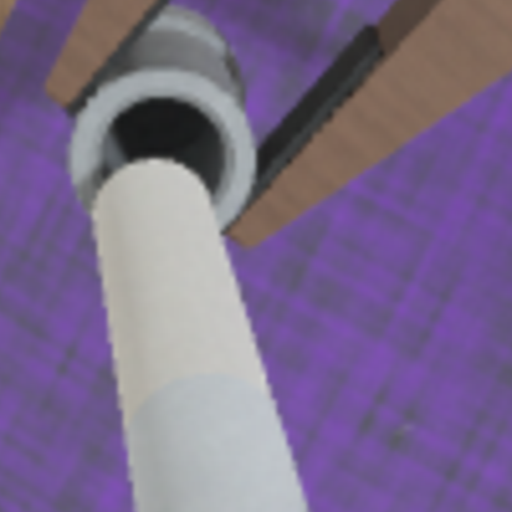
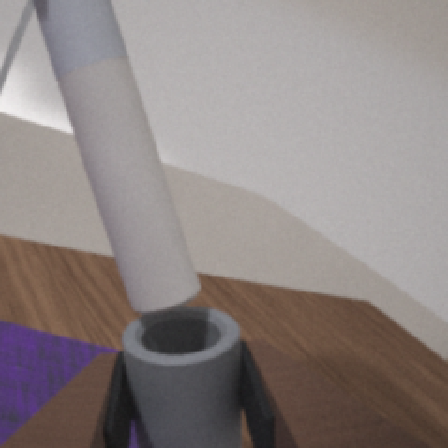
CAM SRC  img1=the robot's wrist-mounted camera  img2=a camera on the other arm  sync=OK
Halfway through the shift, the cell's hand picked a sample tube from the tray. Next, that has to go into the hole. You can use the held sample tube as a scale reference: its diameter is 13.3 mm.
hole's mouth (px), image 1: [162, 161]
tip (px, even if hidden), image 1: [151, 209]
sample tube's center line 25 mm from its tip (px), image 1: [177, 323]
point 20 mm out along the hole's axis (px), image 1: [163, 201]
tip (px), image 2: [167, 300]
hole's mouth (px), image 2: [180, 331]
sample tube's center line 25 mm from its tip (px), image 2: [125, 172]
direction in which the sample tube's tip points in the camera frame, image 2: [0.30, 0.94, 0.17]
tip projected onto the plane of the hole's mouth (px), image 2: [169, 320]
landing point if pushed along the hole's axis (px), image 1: [151, 200]
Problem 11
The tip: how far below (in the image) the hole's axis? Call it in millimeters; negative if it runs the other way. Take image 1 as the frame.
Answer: 4.7
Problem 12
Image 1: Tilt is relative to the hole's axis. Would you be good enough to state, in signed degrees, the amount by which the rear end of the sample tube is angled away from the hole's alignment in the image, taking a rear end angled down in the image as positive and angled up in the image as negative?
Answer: +12.6°
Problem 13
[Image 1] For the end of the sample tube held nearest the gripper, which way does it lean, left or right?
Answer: right
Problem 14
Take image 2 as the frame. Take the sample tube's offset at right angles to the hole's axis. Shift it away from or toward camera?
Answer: Toward
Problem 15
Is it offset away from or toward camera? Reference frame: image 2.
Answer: Away
